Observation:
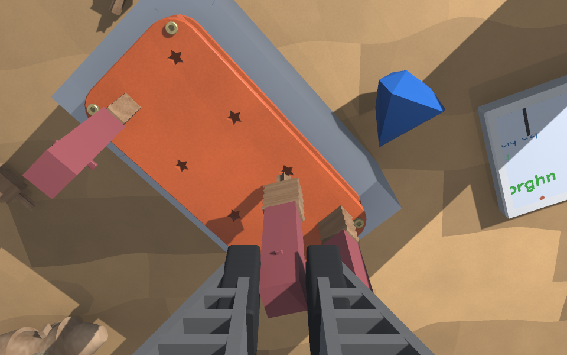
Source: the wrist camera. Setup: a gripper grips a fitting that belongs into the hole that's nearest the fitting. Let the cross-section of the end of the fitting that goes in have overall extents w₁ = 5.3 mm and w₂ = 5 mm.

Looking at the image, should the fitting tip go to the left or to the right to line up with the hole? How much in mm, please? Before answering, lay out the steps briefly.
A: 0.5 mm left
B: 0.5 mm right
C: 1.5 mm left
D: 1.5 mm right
Tip at (283, 177), hole at (287, 171)
Gap along the axis ≈ 6.5 mm
Pushed straight in, it lands at (283, 171)
Its miss has a component of 3.8 px to the left
Scale that way ≈ 2.49 px/mm
Offset = 3.8 / 2.49 = 1.5 mm
Answer: D
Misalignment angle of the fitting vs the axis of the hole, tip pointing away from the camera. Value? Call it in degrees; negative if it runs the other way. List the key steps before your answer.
If it were straight, the fitting would be seen about 24° from end-on
It's seen about 25° from end-on
Its rear end leans 25 - 24 = 1° further from the camera, so its tip points nearer to the camera
Answer: -1
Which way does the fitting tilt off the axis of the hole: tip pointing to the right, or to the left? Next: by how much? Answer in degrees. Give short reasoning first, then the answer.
Tip at (283, 177)
50 mm back along its center line: (283, 250)
If it were straight, that would be at (285, 248)
The difference has a component of 2.6 px to the left
At about 3.47 px/mm, that's 2.6 / 3.47 = 0.7 mm
Its rear end leans asin(0.7 / 50) = 1° that way, so its tip points to the right
Answer: right, 1°
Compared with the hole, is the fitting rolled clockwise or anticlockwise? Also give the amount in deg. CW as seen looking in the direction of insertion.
clockwise, 28°
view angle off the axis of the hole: 23°
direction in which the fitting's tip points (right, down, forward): [0.00, -0.42, 0.91]
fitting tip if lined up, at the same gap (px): (287, 178)
